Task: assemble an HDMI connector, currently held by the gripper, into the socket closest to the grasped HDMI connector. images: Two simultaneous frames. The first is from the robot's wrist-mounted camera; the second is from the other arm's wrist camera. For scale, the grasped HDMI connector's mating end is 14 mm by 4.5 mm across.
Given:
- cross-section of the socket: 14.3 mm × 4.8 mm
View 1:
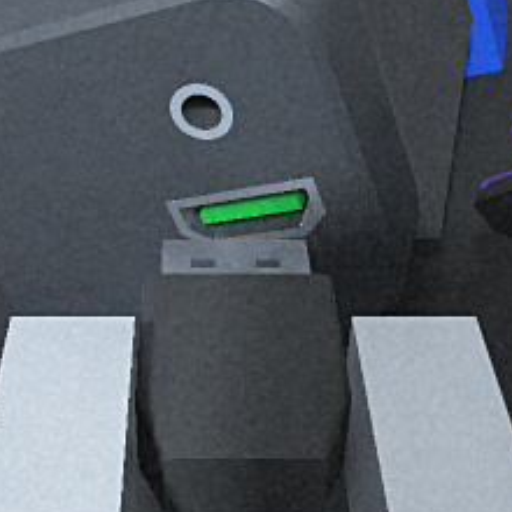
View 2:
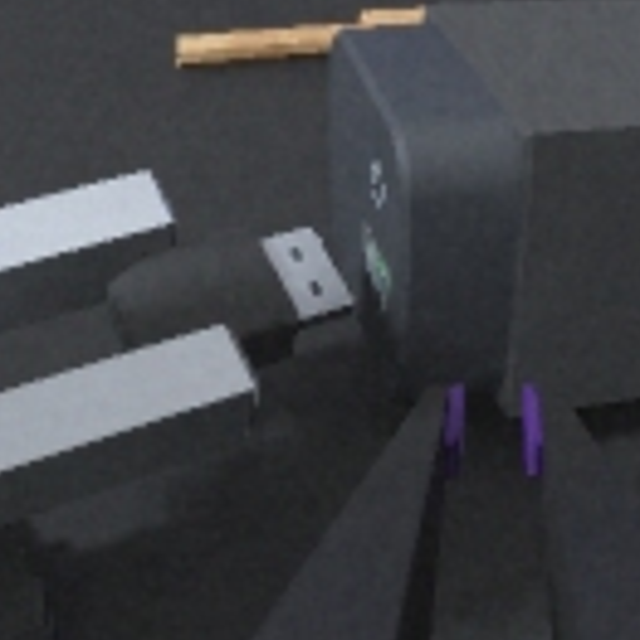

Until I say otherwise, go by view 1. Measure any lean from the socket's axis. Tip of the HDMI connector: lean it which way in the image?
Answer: Right

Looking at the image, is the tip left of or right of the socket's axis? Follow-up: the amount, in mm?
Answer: 0.0 mm
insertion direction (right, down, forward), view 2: [0.96, -0.13, 0.27]
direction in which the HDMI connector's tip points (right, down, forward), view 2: [0.84, -0.28, 0.47]

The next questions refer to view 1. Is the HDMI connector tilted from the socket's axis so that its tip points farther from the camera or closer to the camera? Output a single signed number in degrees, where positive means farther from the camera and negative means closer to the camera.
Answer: 10

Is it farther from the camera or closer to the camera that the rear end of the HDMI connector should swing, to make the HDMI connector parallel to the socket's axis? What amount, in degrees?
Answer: 10° farther
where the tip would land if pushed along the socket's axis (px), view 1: [248, 216]
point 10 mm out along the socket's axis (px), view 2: [305, 276]
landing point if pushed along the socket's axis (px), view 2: [376, 268]

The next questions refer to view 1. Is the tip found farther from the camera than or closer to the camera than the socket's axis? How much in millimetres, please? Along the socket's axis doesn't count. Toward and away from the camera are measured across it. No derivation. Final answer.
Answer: 0.0 mm

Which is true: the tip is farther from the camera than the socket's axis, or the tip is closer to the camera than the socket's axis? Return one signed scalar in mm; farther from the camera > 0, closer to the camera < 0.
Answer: 0.0
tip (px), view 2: [331, 273]
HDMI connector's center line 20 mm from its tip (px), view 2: [196, 313]
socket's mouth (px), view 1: [248, 216]
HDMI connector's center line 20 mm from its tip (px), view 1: [240, 396]
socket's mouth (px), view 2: [376, 268]

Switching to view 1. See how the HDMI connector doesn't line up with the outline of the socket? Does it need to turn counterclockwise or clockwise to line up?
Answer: counterclockwise
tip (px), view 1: [233, 256]
